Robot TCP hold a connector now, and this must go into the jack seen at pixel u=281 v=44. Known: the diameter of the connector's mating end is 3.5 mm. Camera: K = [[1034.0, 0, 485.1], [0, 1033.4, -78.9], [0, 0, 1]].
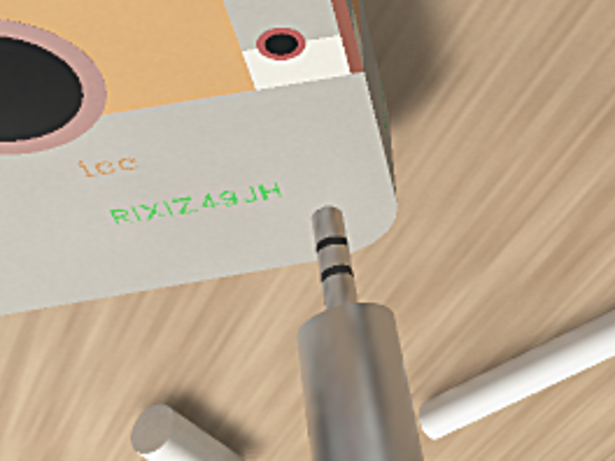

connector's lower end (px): (326,212)
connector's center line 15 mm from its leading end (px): (347,338)
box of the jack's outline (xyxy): [264, 32, 298, 55]
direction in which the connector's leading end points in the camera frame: [-0.25, -0.66, 0.71]
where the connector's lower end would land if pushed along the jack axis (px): (322,105)
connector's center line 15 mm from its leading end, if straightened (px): (330,340)
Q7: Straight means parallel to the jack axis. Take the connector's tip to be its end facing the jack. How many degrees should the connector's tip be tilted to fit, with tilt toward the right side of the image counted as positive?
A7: 6°
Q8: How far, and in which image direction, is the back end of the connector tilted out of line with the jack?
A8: 6° to the right
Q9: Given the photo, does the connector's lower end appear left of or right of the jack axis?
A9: right
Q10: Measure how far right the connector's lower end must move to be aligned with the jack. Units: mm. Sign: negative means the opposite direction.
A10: -5
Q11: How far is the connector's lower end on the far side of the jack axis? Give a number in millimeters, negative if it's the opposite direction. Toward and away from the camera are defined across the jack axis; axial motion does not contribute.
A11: +11
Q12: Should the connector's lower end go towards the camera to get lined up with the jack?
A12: yes
